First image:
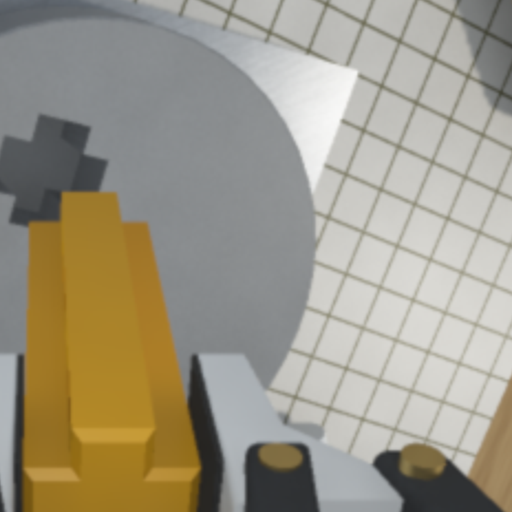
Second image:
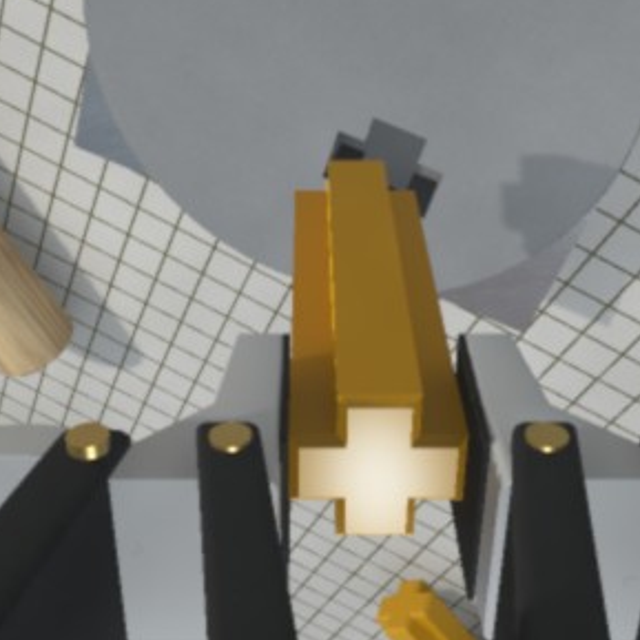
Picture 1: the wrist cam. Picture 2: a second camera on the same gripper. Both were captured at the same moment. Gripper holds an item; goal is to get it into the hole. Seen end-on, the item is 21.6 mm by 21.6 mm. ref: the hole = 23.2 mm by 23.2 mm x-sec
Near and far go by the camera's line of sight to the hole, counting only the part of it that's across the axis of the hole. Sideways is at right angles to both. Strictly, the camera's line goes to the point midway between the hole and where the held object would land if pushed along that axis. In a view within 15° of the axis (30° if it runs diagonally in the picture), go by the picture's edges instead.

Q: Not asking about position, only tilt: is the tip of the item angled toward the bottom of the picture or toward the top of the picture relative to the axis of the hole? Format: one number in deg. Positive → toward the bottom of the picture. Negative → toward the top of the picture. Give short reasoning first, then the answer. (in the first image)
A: Tip at (87, 243)
50 mm back along its center line: (100, 388)
If it were straight, that would be at (196, 348)
The difference has a component of 35.8 px toward the bottom of the picture
At about 6.29 px/mm, that's 35.8 / 6.29 = 5.7 mm
Its back end leans asin(5.7 / 50) = 7° that way, so its tip points toward the top of the picture
So: -7

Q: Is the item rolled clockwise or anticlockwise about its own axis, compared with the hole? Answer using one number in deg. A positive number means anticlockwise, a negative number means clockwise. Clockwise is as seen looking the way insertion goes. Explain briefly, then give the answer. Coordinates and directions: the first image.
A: Across its tip, its midline runs from (35, 243) to (139, 243)
Matched to the hole, that would run from (38, 229) to (136, 257)
So it's rolled about 18° anticlockwise
So: 18

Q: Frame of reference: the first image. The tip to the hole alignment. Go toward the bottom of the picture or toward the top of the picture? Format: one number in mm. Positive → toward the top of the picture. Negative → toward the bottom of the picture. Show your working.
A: Tip at (87, 243), hole at (49, 175)
Gap along the axis ≈ 26.6 mm
Pushed straight in, it lands at (47, 205)
Its miss has a component of 29.8 px toward the bottom of the picture
Scale that way ≈ 4.71 px/mm
Offset = 29.8 / 4.71 = 6.3 mm
So: 6.3

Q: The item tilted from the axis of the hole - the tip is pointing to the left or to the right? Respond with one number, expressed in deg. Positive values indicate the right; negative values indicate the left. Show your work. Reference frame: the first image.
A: Tip at (87, 243)
50 mm back along its center line: (100, 388)
If it were straight, that would be at (196, 348)
The difference has a component of 89.1 px to the left
At about 6.53 px/mm, that's 89.1 / 6.53 = 13.6 mm
Its back end leans asin(13.6 / 50) = 16° that way, so its tip points to the right
So: 16
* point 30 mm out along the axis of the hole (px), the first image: (96, 215)
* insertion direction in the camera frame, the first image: [-0.27, -0.38, 0.88]
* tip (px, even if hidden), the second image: (353, 212)
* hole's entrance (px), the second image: (381, 175)
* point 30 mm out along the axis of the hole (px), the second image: (346, 251)
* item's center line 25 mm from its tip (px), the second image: (359, 275)
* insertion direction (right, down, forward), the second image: [0.27, -0.57, 0.77]
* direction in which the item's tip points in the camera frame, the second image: [0.00, -0.50, 0.86]
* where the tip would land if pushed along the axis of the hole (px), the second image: (385, 148)

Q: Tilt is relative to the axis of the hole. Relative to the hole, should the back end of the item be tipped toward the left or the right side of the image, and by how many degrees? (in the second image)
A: Toward the left side, 12 degrees

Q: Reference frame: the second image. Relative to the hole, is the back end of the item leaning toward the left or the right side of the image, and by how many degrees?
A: Toward the right side, 12 degrees
